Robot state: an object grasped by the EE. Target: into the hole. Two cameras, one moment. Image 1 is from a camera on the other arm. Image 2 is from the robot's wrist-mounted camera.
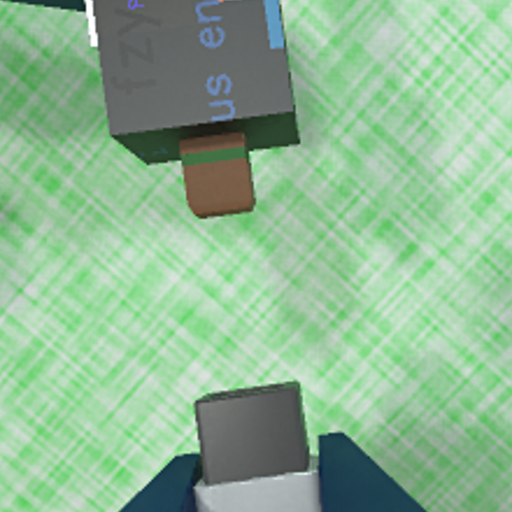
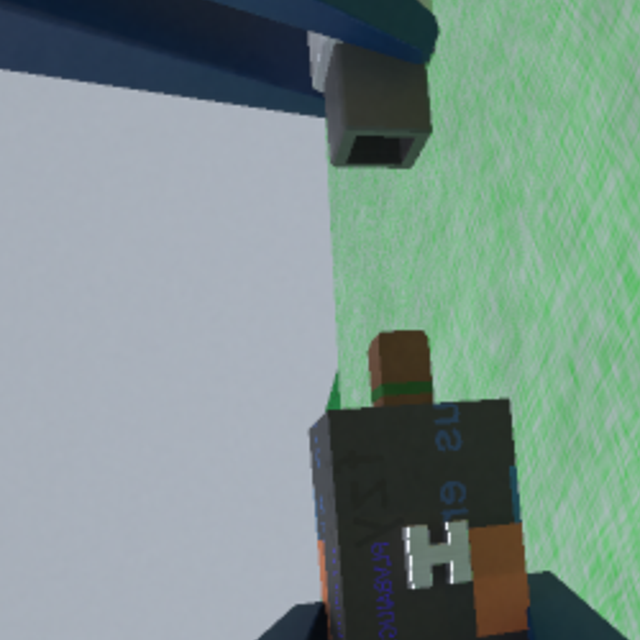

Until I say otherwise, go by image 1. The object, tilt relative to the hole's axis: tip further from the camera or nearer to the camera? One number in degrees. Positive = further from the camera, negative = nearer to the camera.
0

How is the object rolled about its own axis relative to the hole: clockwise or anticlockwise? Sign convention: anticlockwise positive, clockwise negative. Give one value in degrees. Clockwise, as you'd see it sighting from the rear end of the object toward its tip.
0

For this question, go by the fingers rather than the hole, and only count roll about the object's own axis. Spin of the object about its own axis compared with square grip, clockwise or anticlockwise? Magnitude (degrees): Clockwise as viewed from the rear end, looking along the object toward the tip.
clockwise, 17 deg

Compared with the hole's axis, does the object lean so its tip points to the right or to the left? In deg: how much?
0 deg

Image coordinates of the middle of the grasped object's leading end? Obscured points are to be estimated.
[224, 213]

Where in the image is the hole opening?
[248, 390]

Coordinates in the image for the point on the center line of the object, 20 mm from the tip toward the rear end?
[204, 74]

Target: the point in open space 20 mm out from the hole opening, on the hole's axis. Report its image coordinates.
[229, 251]

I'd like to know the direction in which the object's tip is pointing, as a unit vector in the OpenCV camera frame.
[0.14, 0.99, -0.01]

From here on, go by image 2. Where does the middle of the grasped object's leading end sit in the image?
[396, 335]

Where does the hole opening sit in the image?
[380, 150]

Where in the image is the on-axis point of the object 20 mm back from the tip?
[409, 485]

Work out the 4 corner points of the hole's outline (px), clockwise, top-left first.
[356, 135], [416, 137], [401, 164], [345, 163]

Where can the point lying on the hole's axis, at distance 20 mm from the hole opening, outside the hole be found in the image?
[392, 295]

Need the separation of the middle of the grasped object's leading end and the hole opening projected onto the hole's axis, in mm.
25.4 mm

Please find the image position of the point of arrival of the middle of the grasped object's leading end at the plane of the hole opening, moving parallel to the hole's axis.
[380, 150]

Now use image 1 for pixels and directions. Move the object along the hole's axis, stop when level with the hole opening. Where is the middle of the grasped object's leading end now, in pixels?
[248, 390]
